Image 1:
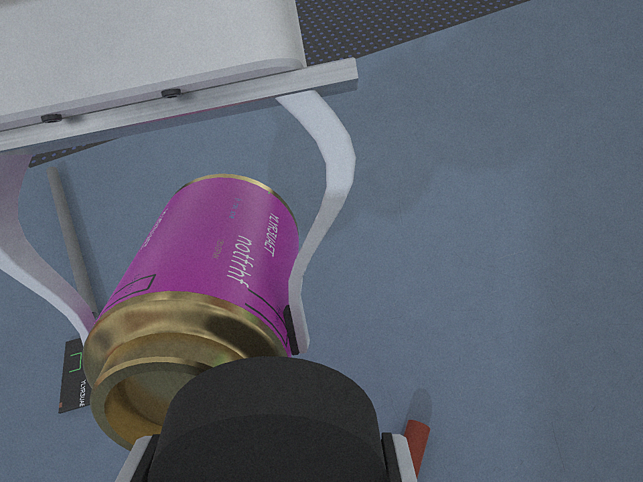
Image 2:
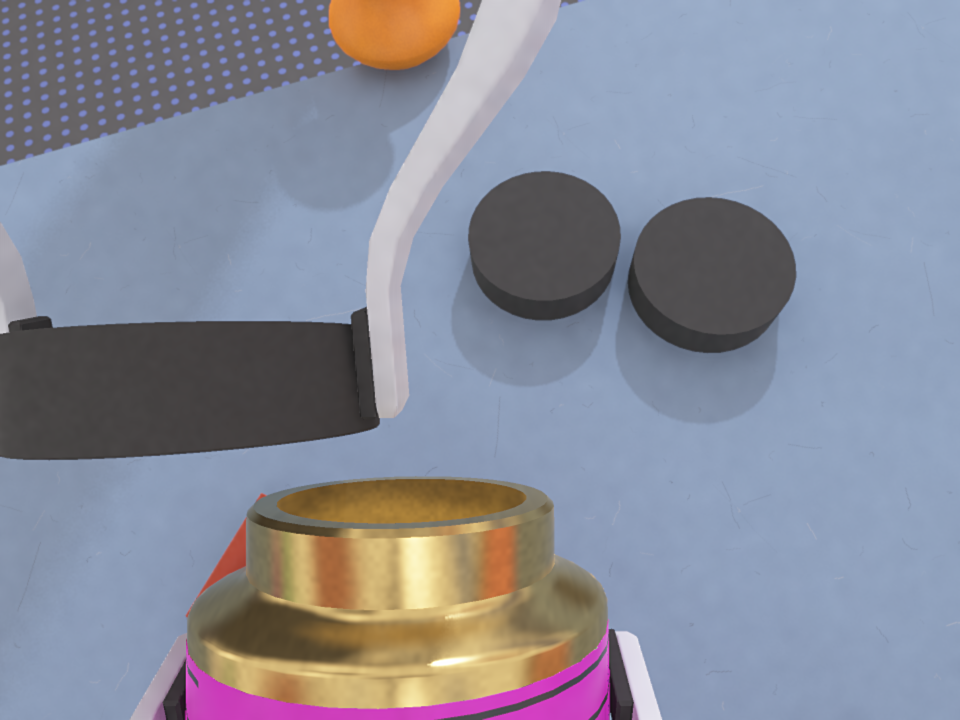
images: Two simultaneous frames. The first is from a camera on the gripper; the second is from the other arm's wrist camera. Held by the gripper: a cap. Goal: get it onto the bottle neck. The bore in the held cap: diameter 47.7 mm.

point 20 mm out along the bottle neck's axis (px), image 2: (403, 369)
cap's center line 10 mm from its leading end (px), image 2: (204, 370)
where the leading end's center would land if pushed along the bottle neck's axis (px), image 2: (206, 501)
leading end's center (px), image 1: (272, 430)
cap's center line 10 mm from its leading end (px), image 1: (270, 468)
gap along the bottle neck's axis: 10.0 mm
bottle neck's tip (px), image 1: (175, 417)
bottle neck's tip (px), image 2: (404, 497)
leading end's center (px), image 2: (207, 435)
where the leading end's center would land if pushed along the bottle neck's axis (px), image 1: (276, 397)
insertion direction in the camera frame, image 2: [0.01, 1.00, -0.03]
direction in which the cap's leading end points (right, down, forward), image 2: [0.05, 1.00, -0.01]
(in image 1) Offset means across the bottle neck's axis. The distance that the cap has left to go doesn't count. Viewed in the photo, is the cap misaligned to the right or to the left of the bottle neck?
Right
